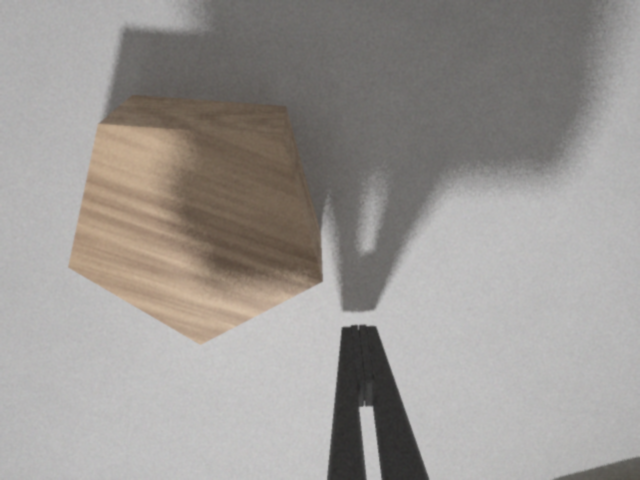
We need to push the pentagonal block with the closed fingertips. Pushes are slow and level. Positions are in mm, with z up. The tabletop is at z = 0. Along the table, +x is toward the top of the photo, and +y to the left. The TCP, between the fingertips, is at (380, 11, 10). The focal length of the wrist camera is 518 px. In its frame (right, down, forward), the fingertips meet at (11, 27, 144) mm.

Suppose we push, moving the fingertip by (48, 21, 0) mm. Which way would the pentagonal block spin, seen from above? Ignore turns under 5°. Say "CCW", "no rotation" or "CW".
CCW
